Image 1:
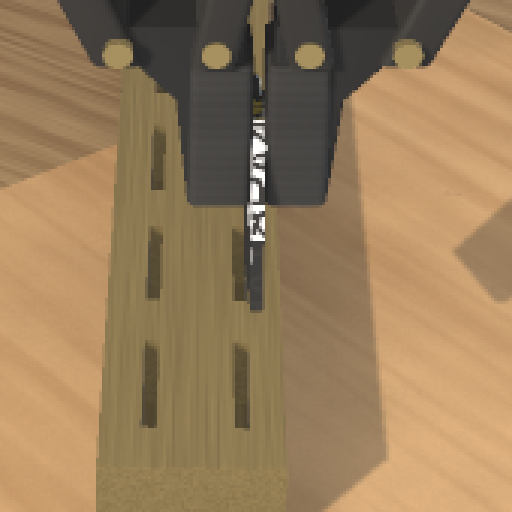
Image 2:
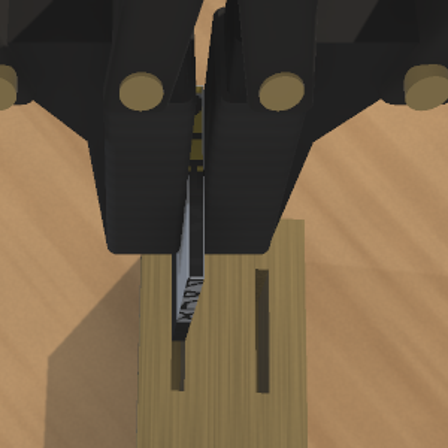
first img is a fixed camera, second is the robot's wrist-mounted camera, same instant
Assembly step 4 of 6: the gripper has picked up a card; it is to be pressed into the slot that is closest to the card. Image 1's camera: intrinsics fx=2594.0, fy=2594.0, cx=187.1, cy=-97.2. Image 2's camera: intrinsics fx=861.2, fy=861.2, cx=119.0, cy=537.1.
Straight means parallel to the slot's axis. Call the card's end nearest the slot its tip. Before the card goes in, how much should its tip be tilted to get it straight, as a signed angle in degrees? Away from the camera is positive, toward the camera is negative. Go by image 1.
+11°
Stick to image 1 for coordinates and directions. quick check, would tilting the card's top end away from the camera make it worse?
yes
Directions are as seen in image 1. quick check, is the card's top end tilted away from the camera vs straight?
yes
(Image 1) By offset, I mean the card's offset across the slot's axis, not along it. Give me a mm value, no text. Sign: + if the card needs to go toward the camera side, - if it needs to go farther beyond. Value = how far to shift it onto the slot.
-0.7
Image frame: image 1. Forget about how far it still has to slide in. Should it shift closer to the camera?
No
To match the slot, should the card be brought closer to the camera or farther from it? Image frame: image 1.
Farther
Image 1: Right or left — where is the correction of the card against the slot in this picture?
Left
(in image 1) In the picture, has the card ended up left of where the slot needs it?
No
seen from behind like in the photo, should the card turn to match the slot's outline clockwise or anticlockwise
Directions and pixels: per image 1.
clockwise
